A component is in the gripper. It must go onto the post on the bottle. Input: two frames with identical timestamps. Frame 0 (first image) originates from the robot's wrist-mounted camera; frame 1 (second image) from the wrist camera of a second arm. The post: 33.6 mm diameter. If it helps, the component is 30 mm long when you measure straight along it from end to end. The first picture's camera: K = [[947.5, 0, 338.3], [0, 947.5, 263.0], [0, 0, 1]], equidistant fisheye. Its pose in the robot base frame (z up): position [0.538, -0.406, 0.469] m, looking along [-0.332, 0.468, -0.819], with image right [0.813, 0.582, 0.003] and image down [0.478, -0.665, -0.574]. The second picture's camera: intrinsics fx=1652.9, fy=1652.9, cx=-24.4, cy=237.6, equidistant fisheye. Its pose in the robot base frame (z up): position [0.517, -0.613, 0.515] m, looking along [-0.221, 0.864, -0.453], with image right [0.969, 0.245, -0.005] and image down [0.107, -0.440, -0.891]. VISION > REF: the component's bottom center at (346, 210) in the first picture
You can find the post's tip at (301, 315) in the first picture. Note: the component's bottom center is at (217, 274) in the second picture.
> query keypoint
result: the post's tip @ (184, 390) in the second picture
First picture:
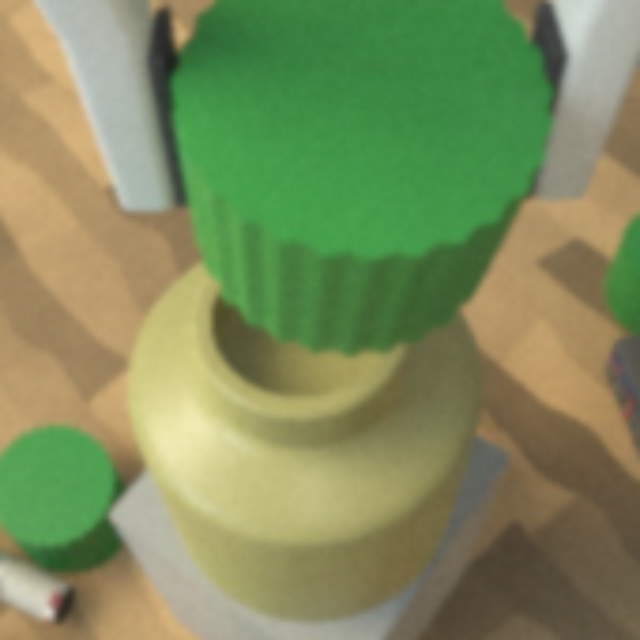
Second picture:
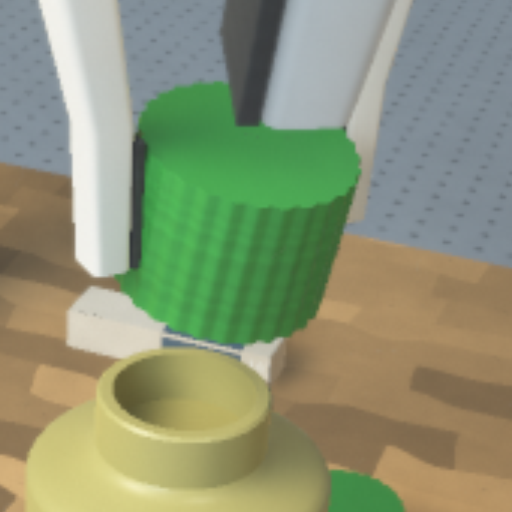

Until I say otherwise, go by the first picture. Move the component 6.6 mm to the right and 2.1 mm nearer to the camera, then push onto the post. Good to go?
No. That move goes the wrong way. Tilt the component's rear end 3° to the left and 11° further from the camera, pivoting on its bottom. Shift the component 6.6 mm to the left and 2.1 mm nearer to the camera. Then slide it straight on.
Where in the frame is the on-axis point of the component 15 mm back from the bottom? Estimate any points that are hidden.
(355, 153)
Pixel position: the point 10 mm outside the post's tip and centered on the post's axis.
(299, 278)
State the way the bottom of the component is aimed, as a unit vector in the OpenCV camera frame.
[-0.06, 0.40, 0.91]
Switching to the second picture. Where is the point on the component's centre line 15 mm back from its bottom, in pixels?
(233, 209)
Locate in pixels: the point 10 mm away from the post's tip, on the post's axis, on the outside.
(187, 345)
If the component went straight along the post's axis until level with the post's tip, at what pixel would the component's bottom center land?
(209, 377)
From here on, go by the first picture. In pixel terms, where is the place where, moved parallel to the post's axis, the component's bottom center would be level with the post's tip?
(345, 303)
